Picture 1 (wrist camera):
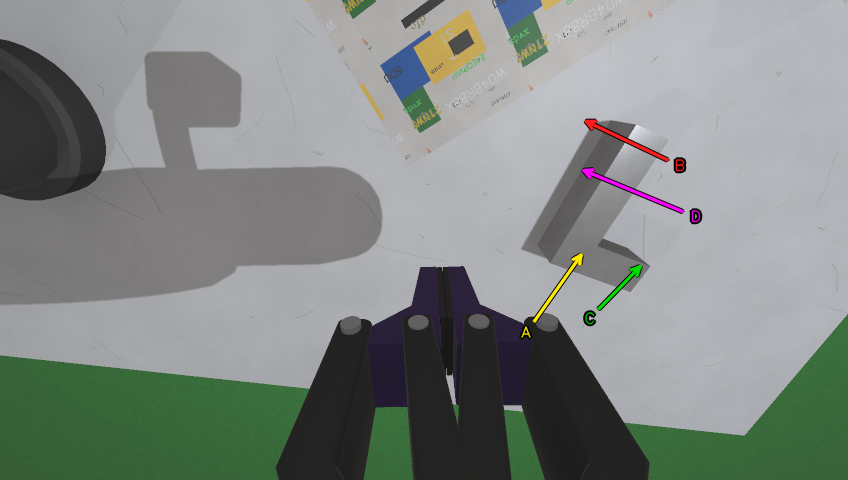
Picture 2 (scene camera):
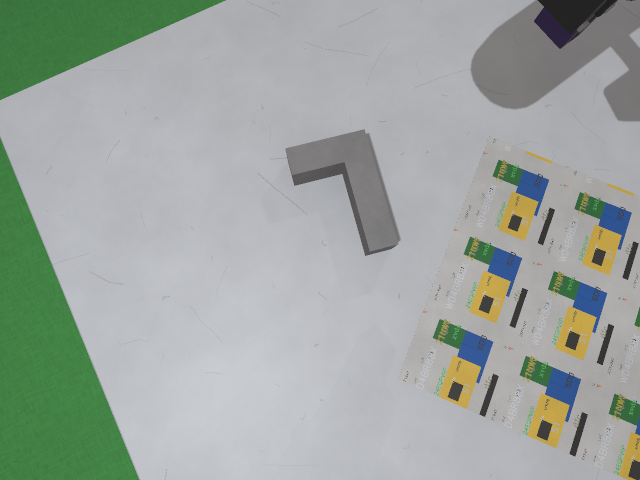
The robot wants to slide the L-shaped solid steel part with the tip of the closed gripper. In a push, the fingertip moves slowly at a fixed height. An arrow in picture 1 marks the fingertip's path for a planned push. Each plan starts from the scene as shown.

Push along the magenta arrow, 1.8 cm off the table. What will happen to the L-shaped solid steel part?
It slides, and turns counterclockwise by about 40° (seen from above).

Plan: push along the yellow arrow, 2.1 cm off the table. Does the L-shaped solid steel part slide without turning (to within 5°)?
Yes
